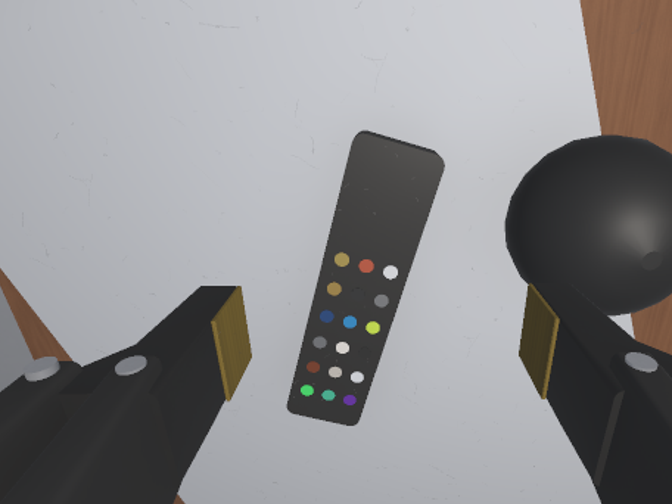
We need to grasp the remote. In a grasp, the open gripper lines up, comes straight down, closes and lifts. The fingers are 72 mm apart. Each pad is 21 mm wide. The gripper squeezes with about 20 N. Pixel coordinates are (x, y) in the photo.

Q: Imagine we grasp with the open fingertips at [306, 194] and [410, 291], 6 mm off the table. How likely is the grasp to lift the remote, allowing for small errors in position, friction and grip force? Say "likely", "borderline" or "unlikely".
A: borderline
